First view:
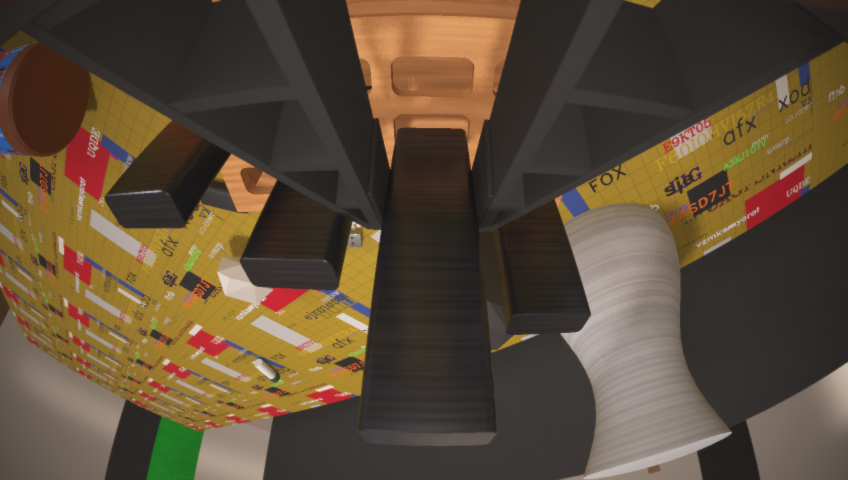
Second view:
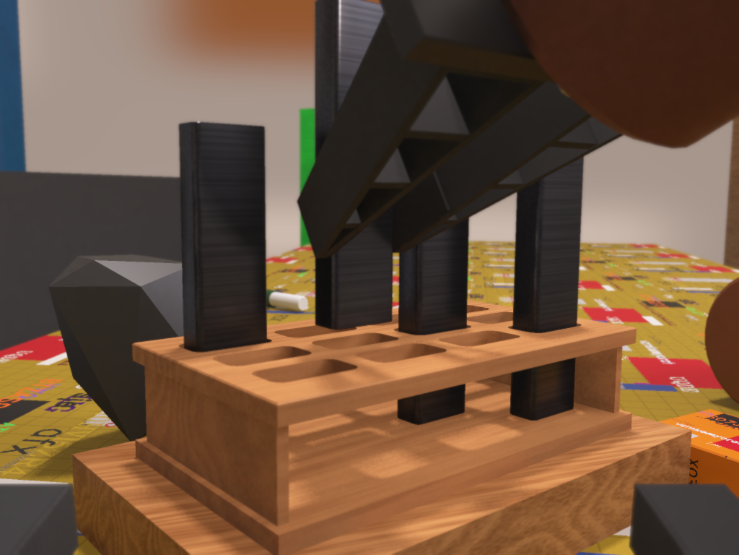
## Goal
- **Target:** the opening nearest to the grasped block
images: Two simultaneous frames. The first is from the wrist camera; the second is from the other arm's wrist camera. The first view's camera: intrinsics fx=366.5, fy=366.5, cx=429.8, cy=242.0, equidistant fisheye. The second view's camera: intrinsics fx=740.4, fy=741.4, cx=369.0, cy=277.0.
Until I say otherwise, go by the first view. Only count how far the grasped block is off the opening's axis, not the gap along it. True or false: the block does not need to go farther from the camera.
True
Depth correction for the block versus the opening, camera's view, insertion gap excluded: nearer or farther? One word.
nearer
